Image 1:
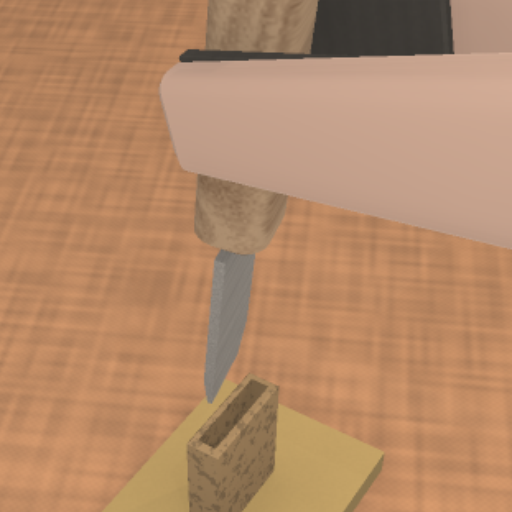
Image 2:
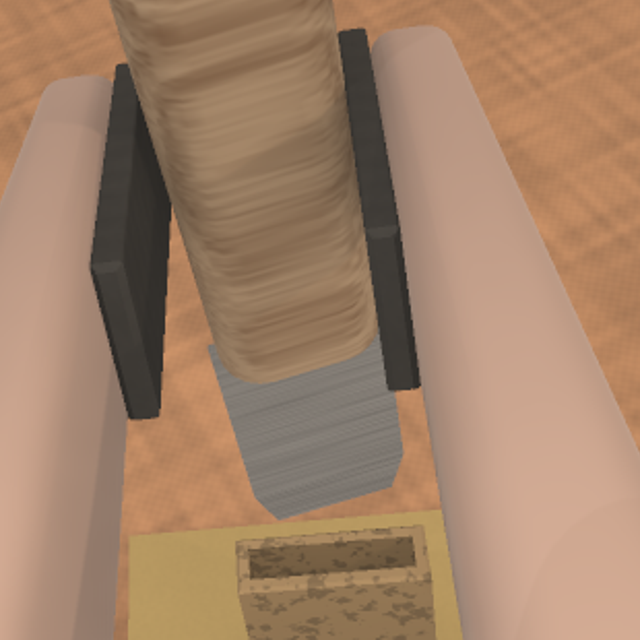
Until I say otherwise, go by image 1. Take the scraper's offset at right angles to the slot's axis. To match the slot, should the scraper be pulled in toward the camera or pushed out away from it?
Pulled in
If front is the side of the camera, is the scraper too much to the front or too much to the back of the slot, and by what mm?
Too much to the back, 3 mm.
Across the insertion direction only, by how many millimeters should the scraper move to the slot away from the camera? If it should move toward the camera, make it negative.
-3 mm
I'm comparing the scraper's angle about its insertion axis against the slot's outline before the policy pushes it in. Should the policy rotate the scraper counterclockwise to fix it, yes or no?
No.
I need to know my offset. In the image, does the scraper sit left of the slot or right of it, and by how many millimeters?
Left of it, 2 mm
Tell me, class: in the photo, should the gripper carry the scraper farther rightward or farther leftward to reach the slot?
It should carry it farther rightward.
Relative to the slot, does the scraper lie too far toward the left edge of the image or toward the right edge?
It lies too far toward the left edge.
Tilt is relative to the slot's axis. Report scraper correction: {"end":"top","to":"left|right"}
{"end":"top","to":"left"}
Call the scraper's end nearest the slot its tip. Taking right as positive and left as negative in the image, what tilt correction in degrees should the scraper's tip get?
4.0°
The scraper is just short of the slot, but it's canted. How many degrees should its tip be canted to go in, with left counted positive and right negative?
-4.0°
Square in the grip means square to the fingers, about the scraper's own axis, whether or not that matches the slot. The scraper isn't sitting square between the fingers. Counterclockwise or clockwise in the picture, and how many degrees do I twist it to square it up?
Clockwise, 11.7°
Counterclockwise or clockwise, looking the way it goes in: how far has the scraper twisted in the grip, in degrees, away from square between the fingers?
counterclockwise, 11.7 degrees
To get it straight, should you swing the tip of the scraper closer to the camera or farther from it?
closer
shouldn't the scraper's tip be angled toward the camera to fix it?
yes
